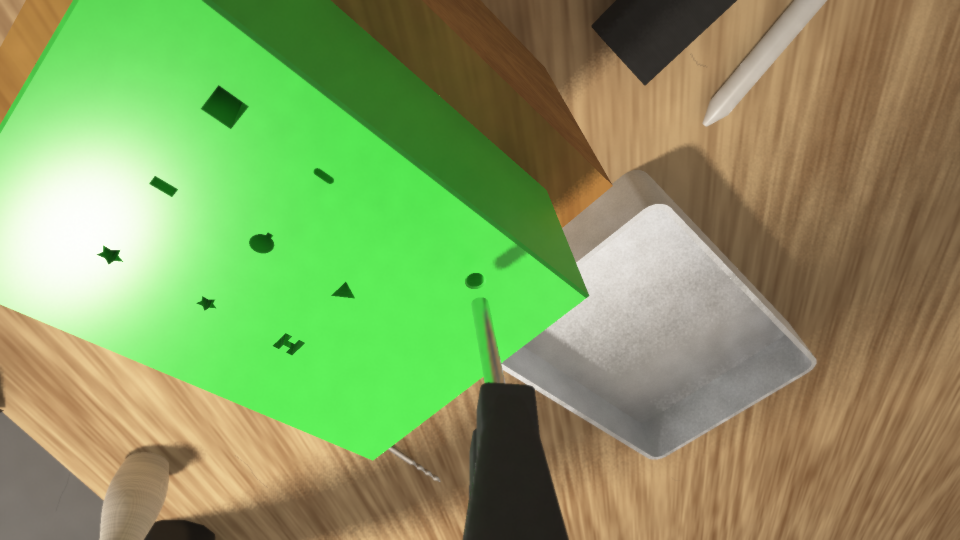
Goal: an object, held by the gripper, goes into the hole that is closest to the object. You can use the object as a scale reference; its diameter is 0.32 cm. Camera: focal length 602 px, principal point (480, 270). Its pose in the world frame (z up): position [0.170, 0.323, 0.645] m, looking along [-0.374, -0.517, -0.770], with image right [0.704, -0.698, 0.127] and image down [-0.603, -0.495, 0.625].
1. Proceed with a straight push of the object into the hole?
Yes. It's lined up and straight, so push it straight in.
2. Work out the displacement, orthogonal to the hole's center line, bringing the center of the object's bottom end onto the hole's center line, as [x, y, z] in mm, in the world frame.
[0.0, 0.0, 0.0]
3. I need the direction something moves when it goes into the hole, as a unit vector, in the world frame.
[0.00, 0.00, -1.00]
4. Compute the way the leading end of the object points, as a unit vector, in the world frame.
[0.00, 0.00, -1.00]
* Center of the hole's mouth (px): (475, 280)
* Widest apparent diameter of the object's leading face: 18 px
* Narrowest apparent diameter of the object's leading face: 13 px
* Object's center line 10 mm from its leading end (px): (487, 342)
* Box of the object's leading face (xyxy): [470, 296, 488, 309]
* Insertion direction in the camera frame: [-0.13, -0.63, 0.77]
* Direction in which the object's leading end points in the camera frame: [-0.13, -0.62, 0.77]
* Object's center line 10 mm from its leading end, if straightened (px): (487, 342)
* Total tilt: 0°
